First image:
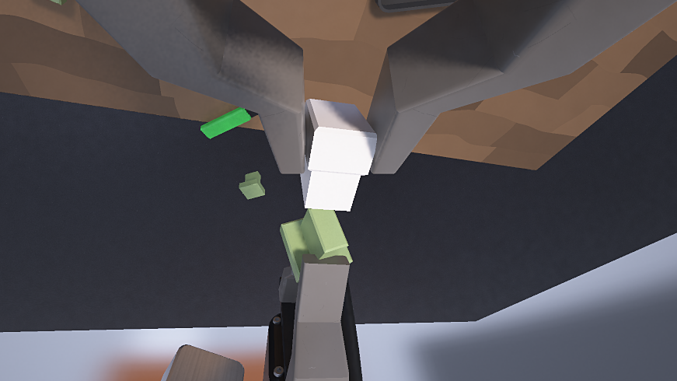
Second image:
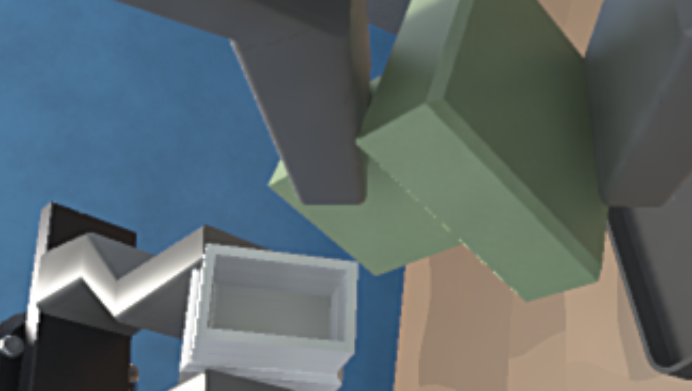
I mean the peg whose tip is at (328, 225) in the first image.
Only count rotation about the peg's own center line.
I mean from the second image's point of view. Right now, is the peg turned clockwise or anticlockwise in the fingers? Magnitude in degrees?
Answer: clockwise, 19 deg
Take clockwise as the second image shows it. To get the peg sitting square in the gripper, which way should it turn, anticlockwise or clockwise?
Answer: anticlockwise
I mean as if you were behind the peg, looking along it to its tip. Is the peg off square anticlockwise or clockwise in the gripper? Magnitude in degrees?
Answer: clockwise, 19 deg
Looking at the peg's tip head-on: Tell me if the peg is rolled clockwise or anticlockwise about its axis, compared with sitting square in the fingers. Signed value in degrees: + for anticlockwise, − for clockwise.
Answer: +19
